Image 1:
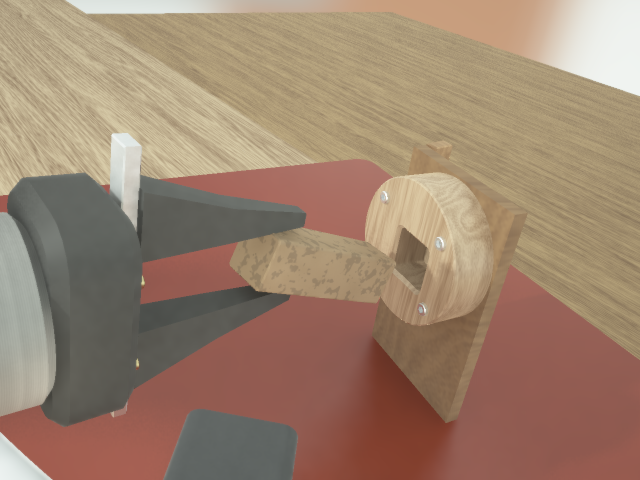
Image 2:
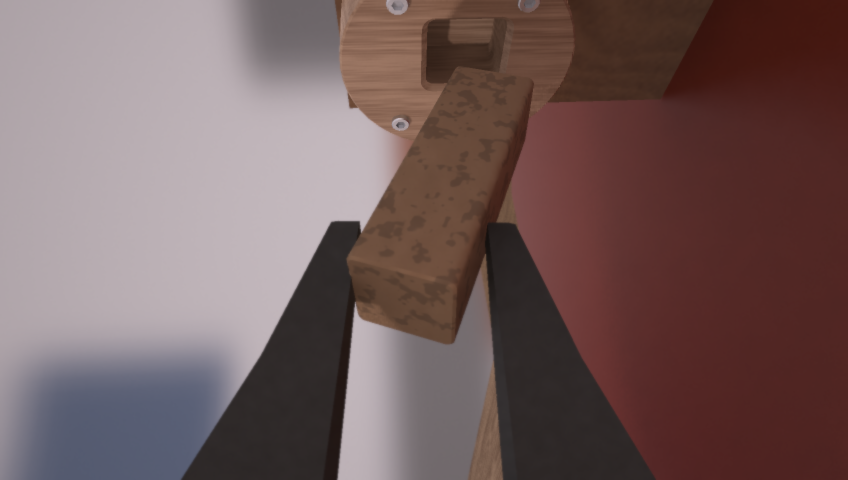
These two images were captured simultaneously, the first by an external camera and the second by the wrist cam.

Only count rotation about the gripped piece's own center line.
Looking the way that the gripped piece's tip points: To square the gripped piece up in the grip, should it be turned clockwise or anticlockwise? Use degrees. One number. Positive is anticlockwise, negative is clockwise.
-1.7
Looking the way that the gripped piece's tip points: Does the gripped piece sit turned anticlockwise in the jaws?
yes
